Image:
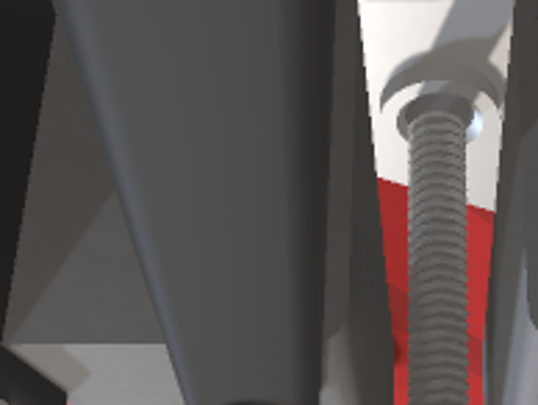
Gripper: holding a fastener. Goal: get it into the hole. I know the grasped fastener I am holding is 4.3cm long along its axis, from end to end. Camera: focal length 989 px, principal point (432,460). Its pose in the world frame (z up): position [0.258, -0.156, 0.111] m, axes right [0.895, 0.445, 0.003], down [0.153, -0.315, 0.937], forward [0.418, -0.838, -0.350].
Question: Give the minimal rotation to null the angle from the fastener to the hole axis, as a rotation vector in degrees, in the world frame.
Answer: [-2, -1, 0]
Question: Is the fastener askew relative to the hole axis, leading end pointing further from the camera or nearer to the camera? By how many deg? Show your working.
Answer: Leading end at (437,127)
30 mm back along its center line: (438,398)
If it were straight, that would be at (438,392)
The difference has a component of 6.3 px further from the camera
At about 4.41 px/mm, that's 6.3 / 4.41 = 1.4 mm
Its tail end leans asin(1.4 / 30) = 3° that way, so its leading end points nearer to the camera
Final answer: nearer, 3°
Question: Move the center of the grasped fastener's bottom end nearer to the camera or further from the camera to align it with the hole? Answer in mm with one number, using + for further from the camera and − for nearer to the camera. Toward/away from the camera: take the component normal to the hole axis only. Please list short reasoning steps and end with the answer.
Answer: Leading end at (437,127), hole at (439,123)
Gap along the axis ≈ 1.5 mm
Pushed straight in, it lands at (437,115)
Its miss has a component of 7.4 px nearer to the camera
Scale that way ≈ 6.45 px/mm
Offset = 7.4 / 6.45 = 1.1 mm
Final answer: +1.1
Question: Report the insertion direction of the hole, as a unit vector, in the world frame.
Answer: [0.00, 0.00, -1.00]
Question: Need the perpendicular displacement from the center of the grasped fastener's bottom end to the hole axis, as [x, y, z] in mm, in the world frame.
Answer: [0.8, -0.9, 0.0]
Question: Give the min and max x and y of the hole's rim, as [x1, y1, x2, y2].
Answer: [405, 99, 474, 145]
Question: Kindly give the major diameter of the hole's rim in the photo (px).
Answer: 69 px
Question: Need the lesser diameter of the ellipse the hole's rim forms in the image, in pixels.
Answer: 46 px
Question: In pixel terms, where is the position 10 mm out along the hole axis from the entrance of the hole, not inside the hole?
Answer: (440,203)
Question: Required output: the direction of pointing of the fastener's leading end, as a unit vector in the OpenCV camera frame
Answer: [0.00, -0.95, 0.31]
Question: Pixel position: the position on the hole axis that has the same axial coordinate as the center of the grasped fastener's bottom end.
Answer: (439,134)
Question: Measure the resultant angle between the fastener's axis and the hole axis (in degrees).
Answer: 3°
